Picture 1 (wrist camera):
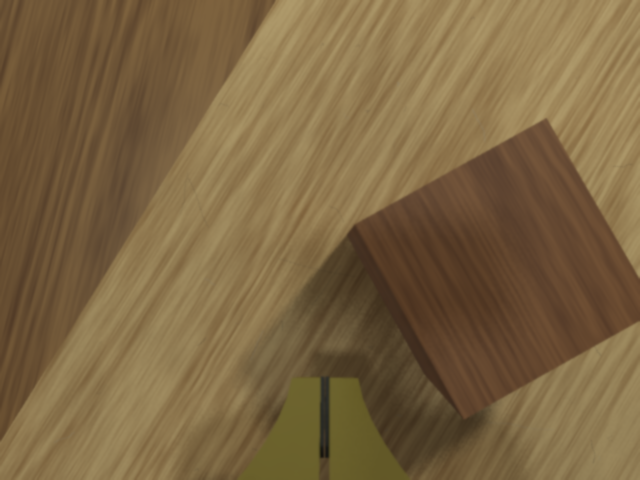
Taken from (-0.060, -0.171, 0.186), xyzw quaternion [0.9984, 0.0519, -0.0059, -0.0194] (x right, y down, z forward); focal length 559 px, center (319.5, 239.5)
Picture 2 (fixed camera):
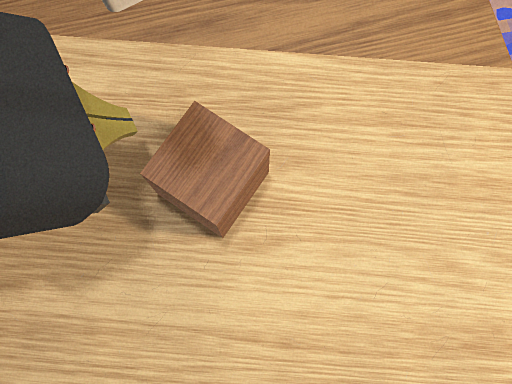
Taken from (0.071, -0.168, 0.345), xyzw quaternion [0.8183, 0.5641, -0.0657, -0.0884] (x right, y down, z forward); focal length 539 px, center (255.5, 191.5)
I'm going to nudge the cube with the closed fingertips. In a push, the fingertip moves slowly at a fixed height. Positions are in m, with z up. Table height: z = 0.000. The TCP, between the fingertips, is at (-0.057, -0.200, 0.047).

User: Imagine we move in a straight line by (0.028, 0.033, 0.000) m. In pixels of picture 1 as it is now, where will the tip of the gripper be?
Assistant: (449, 259)

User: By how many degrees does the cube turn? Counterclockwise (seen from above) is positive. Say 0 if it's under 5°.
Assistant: -9
